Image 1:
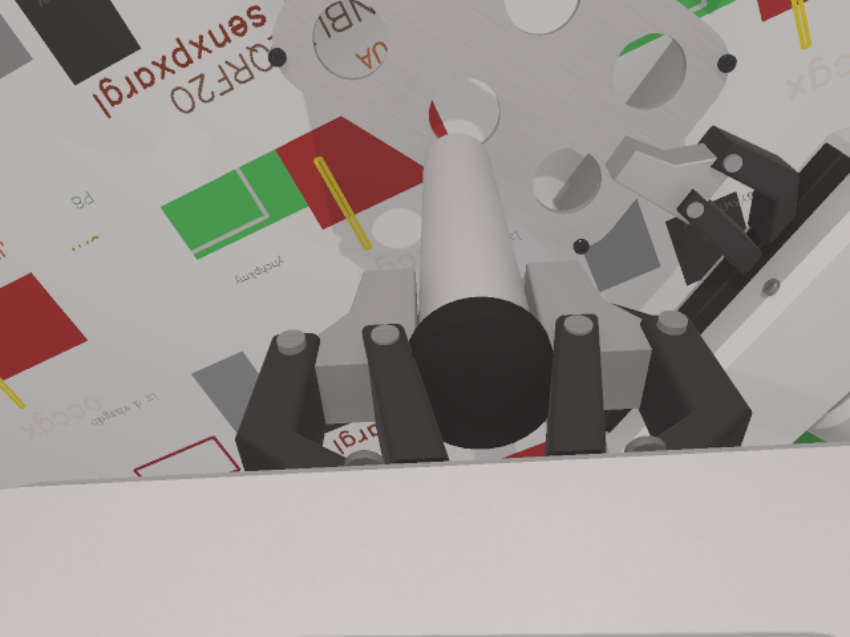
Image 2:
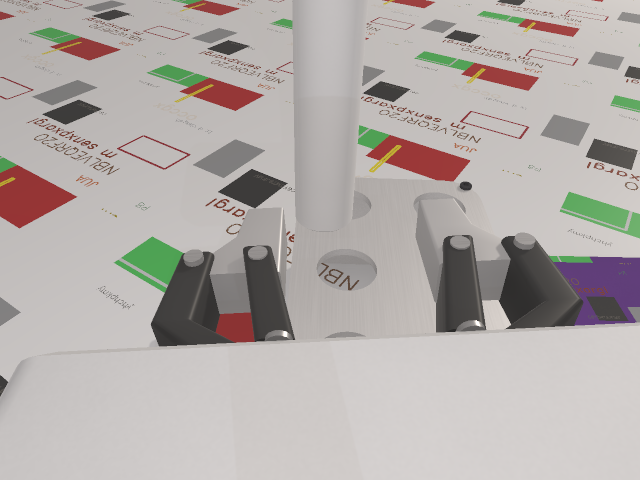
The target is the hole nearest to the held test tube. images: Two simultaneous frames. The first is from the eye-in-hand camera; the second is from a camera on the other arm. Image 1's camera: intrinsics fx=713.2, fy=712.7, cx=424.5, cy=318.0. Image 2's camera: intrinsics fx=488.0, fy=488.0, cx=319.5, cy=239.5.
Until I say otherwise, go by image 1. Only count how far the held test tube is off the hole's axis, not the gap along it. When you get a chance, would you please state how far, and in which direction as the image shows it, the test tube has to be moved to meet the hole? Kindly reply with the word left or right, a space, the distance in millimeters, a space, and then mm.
right 4.1 mm

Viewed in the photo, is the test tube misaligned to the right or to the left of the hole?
Left

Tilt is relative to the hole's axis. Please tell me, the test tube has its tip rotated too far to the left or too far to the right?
Too far to the right.

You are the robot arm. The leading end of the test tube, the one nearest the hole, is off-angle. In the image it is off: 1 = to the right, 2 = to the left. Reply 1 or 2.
1

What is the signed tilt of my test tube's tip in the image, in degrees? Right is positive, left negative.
2°

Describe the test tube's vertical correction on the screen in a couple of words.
Move it up

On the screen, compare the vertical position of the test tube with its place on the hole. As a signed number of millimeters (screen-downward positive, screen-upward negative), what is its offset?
+9.2 mm
